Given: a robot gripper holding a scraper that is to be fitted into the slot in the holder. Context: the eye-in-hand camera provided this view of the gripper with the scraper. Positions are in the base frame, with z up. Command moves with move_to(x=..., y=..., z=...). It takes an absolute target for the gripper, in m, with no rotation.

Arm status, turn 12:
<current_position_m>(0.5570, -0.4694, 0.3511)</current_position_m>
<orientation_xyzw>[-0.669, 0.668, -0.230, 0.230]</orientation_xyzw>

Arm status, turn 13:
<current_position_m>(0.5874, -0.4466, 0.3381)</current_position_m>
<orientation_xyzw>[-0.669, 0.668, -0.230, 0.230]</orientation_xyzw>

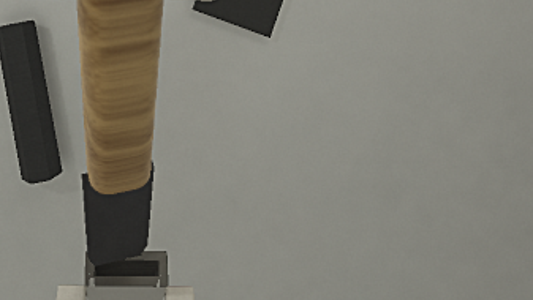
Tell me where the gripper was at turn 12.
(0.5570, -0.4694, 0.3511)
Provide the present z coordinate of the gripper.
0.3381 m
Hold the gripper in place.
move_to(x=0.5874, y=-0.4466, z=0.3381)
